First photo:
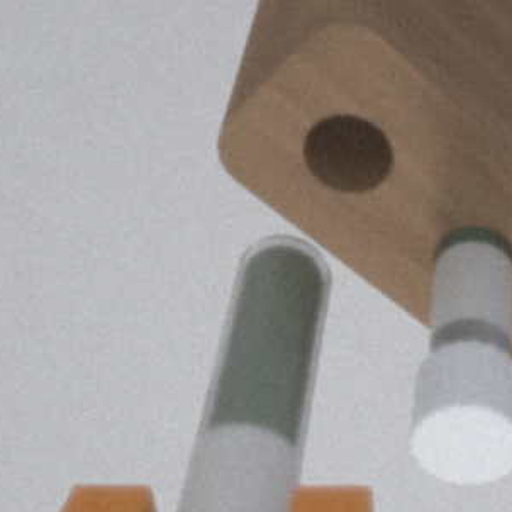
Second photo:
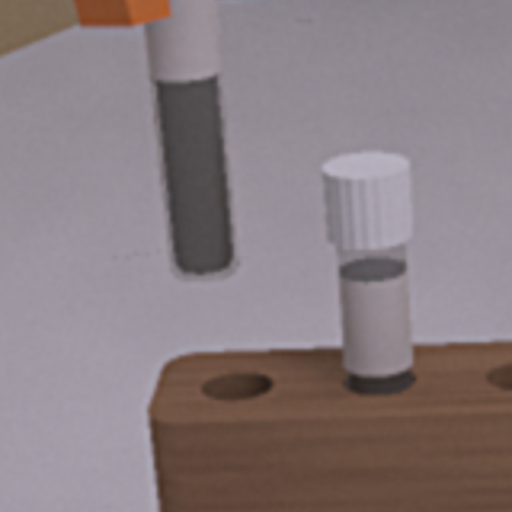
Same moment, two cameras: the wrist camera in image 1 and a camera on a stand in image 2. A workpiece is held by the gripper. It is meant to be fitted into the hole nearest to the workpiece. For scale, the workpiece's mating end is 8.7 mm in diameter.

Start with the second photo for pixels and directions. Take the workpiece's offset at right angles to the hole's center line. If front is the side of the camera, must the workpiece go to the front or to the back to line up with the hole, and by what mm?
To the back, 4 mm.
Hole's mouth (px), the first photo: x=348, y=154
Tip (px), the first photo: x=286, y=269
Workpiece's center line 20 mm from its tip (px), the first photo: x=256, y=417
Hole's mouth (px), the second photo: x=237, y=386
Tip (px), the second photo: x=205, y=271
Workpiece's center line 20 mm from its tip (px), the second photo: x=190, y=114
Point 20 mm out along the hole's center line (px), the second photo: x=223, y=239
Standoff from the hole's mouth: 17 mm
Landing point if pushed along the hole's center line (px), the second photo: x=218, y=399
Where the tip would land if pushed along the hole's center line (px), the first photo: x=308, y=165
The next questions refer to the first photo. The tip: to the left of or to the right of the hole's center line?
Left
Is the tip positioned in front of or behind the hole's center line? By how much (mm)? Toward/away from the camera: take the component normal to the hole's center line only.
2 mm behind
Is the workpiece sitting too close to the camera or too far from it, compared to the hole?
Too far
